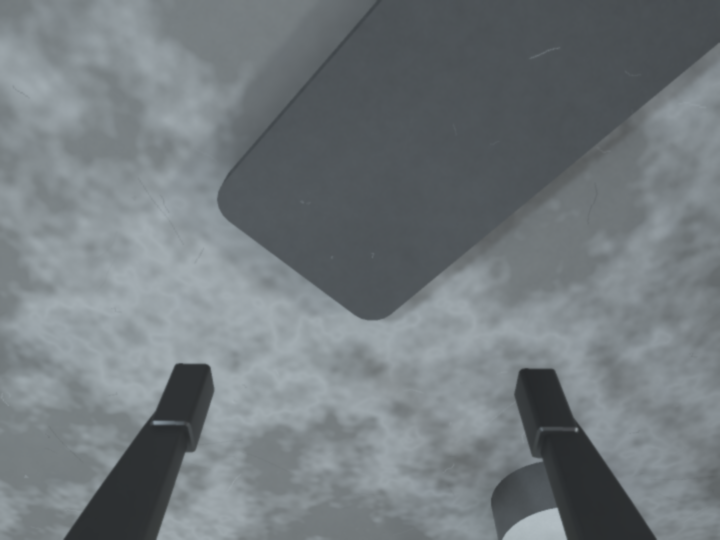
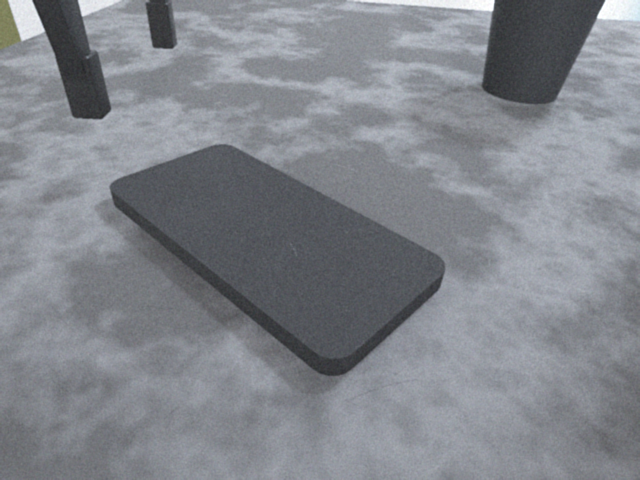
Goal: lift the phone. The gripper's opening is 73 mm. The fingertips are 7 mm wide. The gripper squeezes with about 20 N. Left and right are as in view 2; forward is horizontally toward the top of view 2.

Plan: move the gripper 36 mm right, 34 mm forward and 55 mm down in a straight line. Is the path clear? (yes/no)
no
